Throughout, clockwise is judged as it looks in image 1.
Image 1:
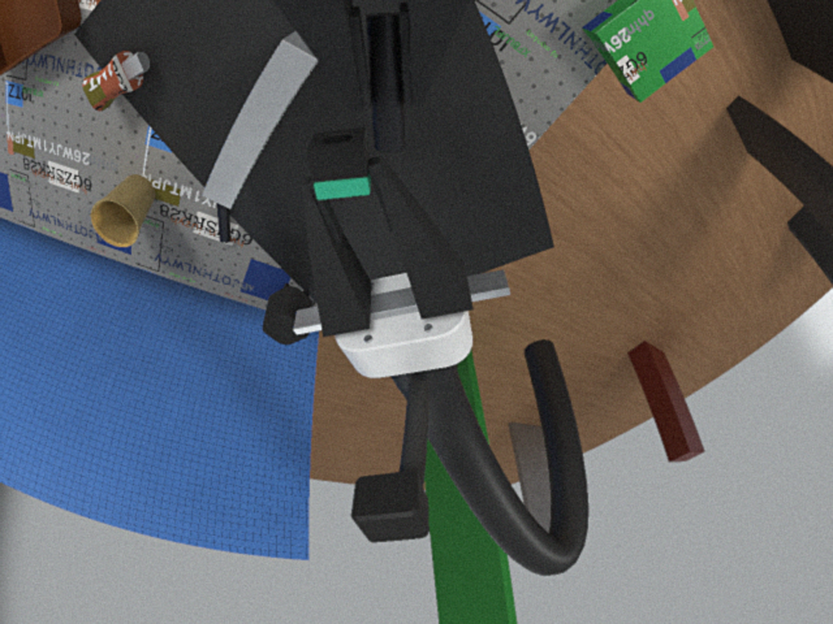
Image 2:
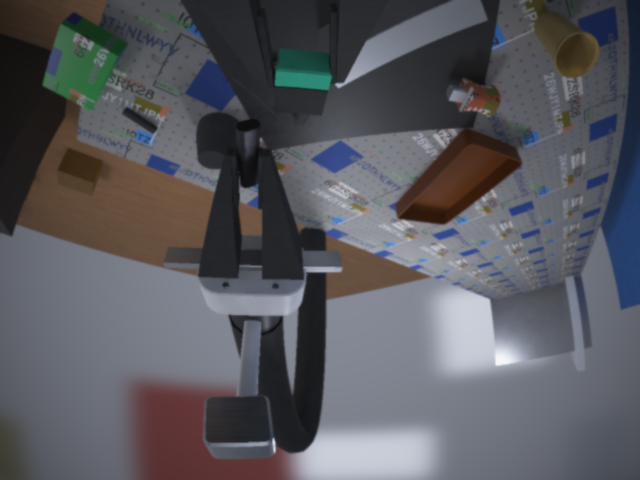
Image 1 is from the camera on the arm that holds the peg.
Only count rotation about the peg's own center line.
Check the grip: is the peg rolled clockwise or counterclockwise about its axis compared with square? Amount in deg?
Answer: 22° clockwise
